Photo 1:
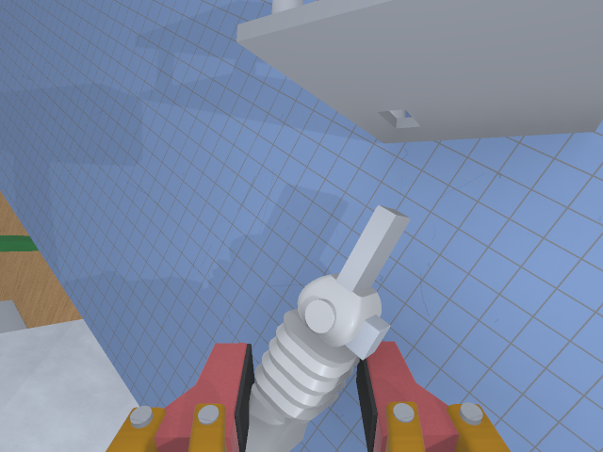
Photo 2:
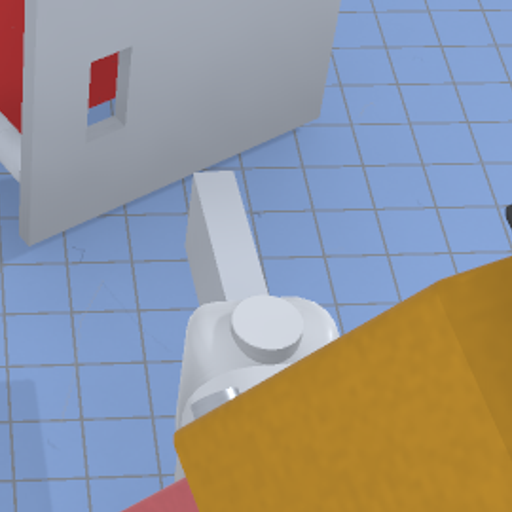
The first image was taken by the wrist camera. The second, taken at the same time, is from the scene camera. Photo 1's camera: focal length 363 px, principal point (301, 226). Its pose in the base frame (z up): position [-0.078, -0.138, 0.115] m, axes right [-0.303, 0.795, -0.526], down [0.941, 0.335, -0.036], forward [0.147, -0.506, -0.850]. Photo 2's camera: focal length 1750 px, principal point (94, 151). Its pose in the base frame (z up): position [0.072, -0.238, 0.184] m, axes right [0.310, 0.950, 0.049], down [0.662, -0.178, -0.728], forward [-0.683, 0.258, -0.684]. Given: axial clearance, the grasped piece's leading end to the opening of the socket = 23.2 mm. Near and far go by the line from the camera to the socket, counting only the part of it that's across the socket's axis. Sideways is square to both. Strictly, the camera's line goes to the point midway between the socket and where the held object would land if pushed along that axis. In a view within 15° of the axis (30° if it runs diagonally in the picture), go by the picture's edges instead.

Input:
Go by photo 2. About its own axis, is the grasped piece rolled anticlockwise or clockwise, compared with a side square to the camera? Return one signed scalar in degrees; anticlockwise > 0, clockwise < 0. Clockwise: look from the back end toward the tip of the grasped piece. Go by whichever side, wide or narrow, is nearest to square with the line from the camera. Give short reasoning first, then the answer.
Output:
Across its tip, its midline runs from (189, 207) to (226, 205)
Square to the camera, that would run from (189, 211) to (226, 201)
So it's rolled about 16° clockwise
Answer: -16
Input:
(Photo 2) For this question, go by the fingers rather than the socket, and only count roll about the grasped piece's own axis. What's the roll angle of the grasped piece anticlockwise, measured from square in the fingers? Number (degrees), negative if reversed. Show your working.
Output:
Across its tip, its midline runs from (189, 207) to (226, 205)
Square in the fingers, that would run from (193, 199) to (222, 213)
So it's rolled about 36° anticlockwise
Answer: 36
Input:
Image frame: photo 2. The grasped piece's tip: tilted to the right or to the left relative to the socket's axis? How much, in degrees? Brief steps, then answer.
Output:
Tip at (208, 206)
20 mm back along its center line: (238, 321)
If it were straight, that would be at (304, 304)
The difference has a component of 58.3 px to the left
At about 8.13 px/mm, that's 58.3 / 8.13 = 7.2 mm
Its back end leans asin(7.2 / 20) = 21° that way, so its tip points to the right
Answer: right, 21°
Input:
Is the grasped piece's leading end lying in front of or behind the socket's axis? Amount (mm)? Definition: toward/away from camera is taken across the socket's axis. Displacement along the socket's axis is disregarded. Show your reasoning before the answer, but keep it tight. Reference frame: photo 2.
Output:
Photo 2: tip at (208, 206), socket at (108, 95)
Photo 1: tip at (395, 211), socket at (400, 119)
Let g be the gap along the axis, d the offset away from photo 2's camera, and s the offset to the right in photo 2
s ≈ -0.9 mm
In photo 2 it looks 19.4 mm out along the axis: 0.8 g + 0.6 d = 19.4
In photo 1 it looks 0.6 mm across the axis (right is positive): 0.79 d + 0.61 s = 0.6
Solving: g = 23.2 mm, d = 1.5 mm
Answer: behind, 1.5 mm
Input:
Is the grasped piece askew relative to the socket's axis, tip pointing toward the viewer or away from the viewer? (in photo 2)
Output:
away
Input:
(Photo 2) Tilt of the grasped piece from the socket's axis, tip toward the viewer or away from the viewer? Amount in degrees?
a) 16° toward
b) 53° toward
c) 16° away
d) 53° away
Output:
c
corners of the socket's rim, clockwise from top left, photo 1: (377, 112), (405, 109), (420, 126), (395, 128)
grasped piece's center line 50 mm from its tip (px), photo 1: (308, 363)
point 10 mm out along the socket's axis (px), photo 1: (397, 159)
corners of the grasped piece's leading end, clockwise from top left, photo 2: (193, 172), (231, 170), (222, 239), (185, 241)
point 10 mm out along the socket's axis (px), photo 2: (150, 137)
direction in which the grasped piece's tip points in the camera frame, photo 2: [-0.14, -0.68, 0.72]
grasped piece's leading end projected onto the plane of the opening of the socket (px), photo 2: (108, 104)
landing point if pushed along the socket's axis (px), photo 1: (402, 121)
